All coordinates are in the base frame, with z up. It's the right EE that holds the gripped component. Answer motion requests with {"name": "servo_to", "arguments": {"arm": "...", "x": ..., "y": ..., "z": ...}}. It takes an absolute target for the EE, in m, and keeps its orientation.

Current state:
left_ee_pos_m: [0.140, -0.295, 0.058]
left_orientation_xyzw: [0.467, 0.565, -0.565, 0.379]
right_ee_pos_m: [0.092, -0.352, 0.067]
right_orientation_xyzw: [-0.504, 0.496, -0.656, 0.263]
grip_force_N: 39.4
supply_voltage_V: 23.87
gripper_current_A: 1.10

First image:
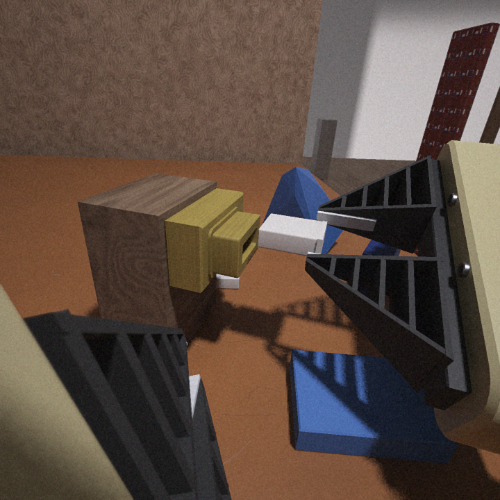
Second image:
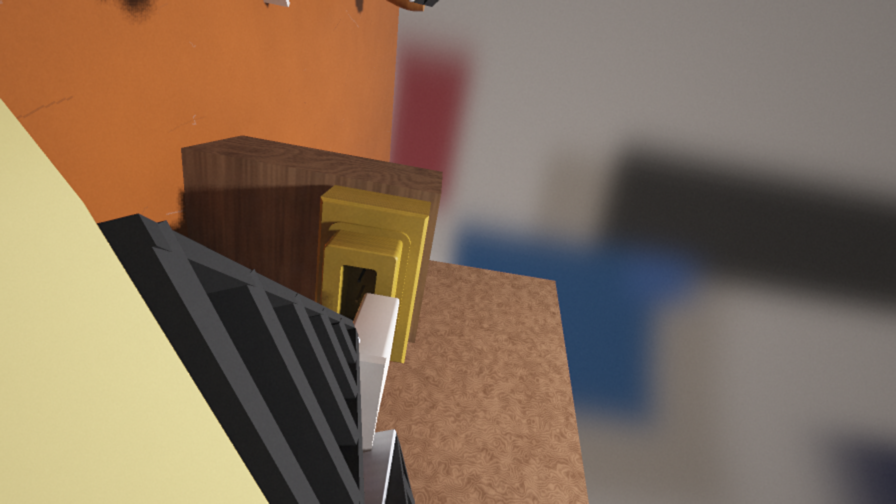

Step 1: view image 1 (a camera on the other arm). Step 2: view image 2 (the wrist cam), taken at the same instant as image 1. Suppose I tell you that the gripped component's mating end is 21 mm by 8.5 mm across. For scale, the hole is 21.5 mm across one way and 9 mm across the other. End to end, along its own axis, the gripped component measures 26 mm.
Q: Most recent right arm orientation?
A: [-0.504, 0.496, -0.656, 0.263]
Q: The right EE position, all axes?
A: [0.092, -0.352, 0.067]
